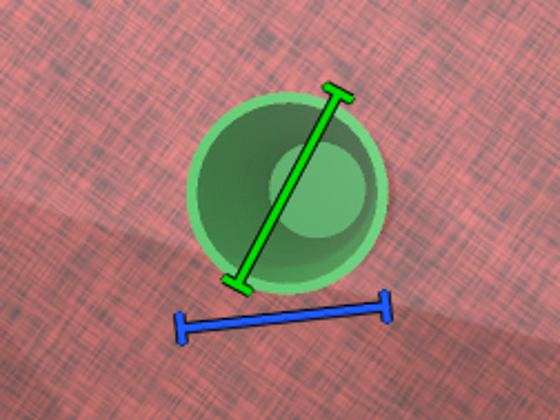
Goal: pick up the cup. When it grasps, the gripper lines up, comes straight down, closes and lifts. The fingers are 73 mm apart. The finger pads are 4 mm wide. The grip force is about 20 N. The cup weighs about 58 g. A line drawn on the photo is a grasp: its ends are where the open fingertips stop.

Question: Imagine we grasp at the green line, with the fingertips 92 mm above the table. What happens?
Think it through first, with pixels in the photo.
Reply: Open fingertips: [237, 285] and [338, 92]
Way in: clear.
The fingers overlap it by 5 mm from their tips.
Width at the pads: 65 mm
Once gripped, the pads press on it head-on.
Weight: about 58 g
Center of mass: [305, 191], 3 mm horizontally from the middle of where it's gripped
The pads can hold that.
Answer: It's held firmly, and lifts cleanly.
